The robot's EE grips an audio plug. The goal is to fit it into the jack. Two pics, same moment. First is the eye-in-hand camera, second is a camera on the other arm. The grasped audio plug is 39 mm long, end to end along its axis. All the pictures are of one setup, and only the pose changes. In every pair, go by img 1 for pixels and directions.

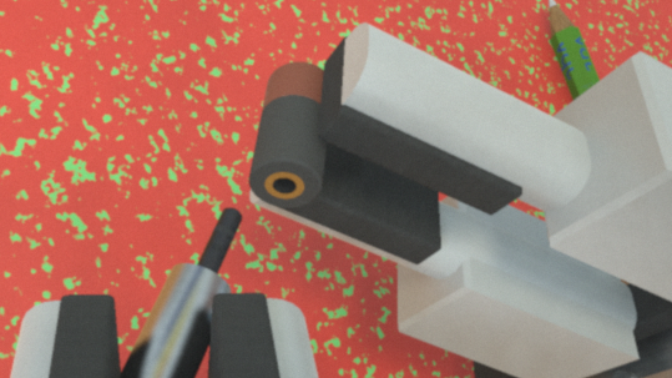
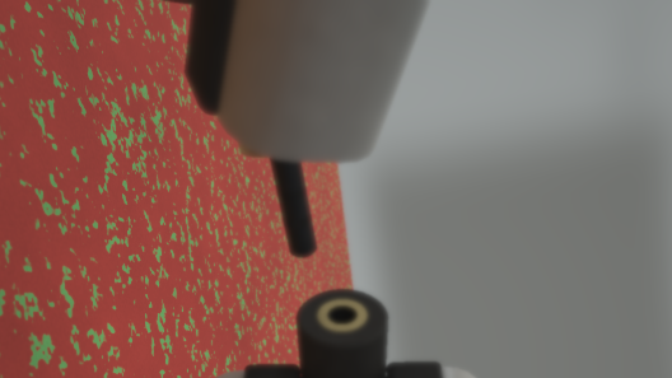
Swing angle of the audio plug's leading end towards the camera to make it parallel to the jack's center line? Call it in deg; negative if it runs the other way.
-4
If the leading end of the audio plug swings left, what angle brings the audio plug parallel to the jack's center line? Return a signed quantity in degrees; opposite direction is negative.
11
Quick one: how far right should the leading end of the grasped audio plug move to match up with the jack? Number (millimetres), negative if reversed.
7
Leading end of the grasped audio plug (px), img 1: (233, 212)
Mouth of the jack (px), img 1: (284, 185)
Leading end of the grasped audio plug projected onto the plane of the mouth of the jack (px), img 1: (238, 187)

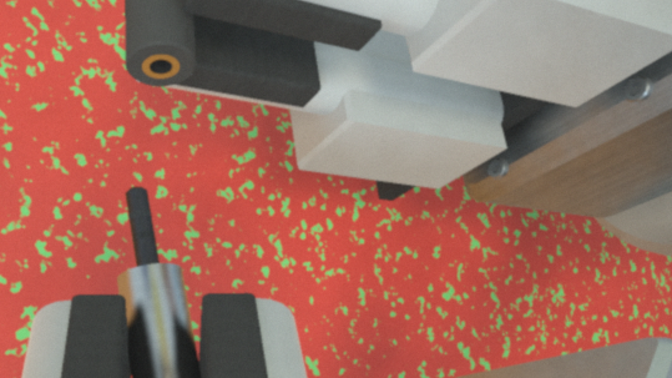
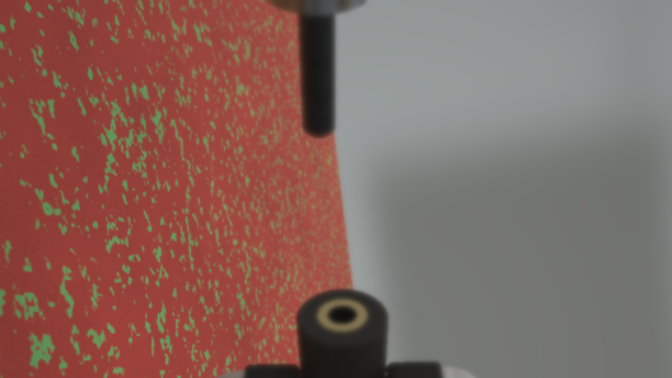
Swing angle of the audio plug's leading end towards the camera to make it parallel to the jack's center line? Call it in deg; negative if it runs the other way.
-1
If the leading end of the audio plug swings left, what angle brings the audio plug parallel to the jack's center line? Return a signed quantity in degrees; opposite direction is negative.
-8
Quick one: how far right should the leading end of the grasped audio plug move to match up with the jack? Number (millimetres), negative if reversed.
4
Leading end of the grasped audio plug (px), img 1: (135, 189)
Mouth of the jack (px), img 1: (160, 66)
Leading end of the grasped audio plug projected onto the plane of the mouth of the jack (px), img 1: (134, 69)

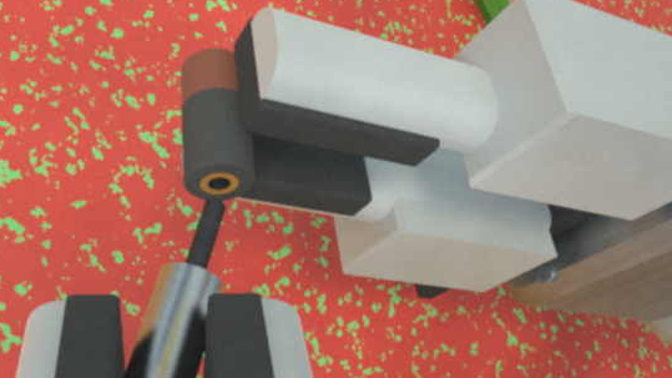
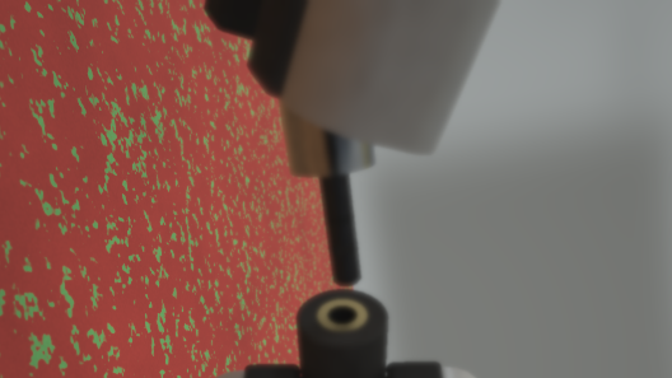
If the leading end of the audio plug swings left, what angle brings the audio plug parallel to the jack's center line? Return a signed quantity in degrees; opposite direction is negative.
18
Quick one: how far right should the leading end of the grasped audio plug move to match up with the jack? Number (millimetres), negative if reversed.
1
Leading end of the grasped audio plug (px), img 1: (216, 202)
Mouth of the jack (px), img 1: (219, 183)
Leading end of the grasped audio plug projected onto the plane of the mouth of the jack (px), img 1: (215, 180)

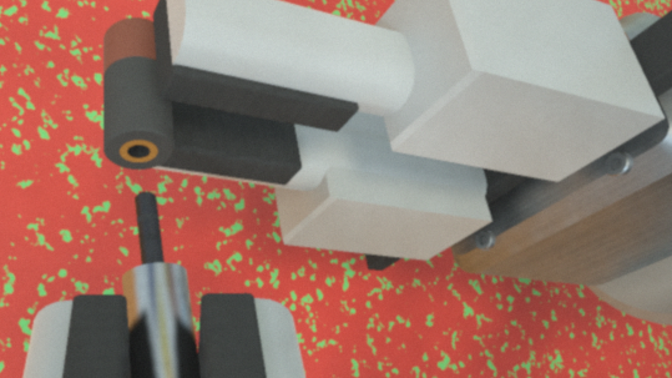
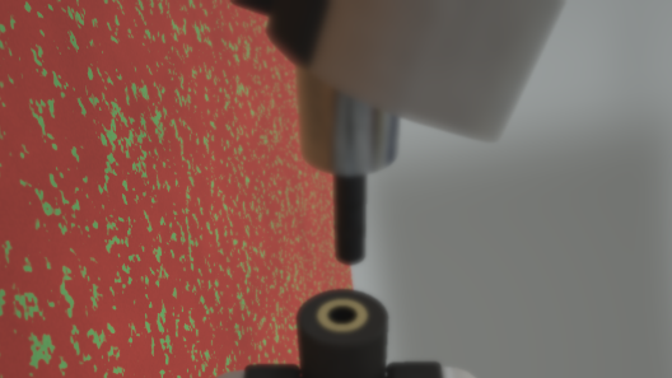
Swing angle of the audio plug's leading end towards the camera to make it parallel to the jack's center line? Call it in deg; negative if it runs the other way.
-1
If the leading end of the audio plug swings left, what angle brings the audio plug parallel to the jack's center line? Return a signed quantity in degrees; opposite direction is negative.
-4
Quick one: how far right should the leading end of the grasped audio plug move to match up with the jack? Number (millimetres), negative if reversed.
-1
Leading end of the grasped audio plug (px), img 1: (145, 195)
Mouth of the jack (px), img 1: (138, 151)
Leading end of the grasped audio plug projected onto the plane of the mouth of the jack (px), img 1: (143, 148)

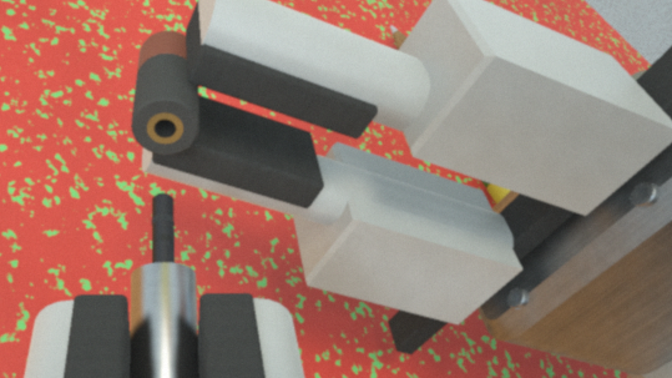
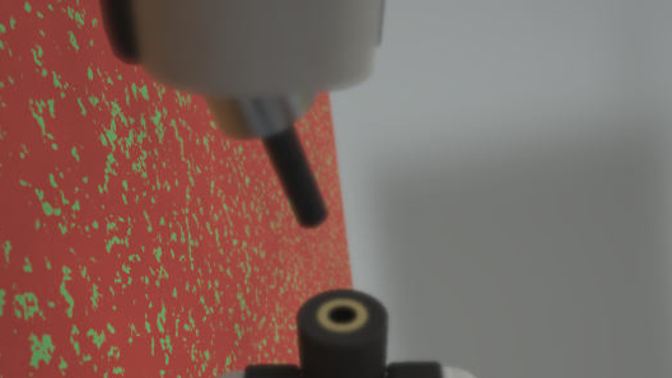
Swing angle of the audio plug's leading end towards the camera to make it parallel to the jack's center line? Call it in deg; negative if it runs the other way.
-18
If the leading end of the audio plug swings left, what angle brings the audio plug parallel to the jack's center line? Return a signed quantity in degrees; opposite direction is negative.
-3
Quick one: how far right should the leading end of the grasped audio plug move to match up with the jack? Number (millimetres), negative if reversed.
0
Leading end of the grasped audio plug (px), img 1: (162, 197)
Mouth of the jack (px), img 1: (165, 128)
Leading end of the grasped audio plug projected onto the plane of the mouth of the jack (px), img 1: (165, 143)
